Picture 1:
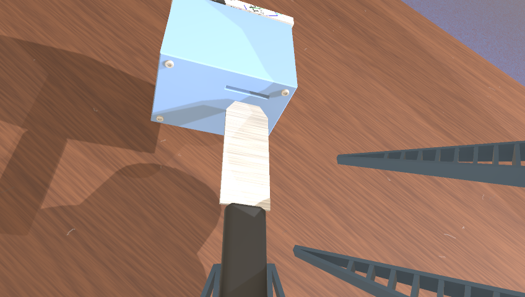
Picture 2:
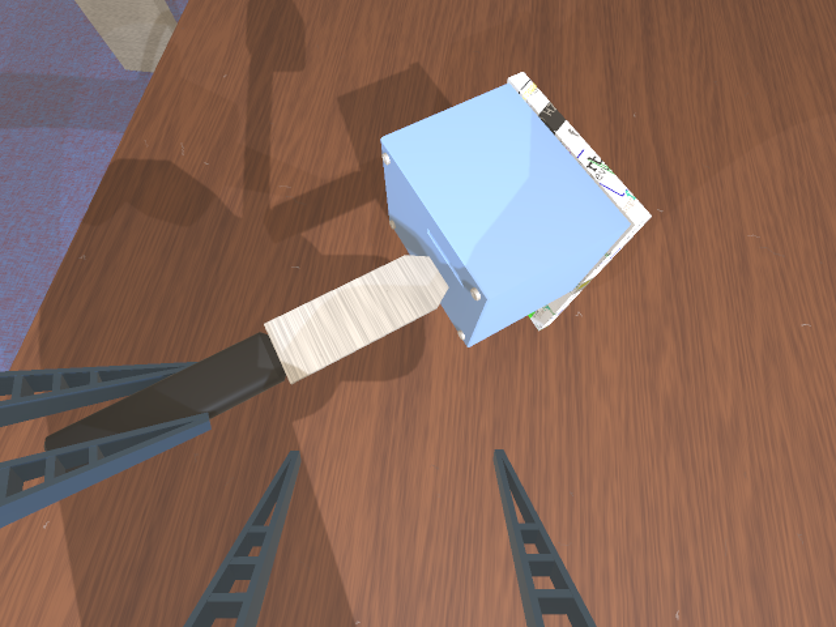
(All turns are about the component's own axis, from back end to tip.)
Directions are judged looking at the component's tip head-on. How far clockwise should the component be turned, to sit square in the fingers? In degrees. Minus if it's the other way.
18
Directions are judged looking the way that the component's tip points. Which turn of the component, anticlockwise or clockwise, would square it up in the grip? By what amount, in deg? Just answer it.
Anticlockwise, 18 degrees
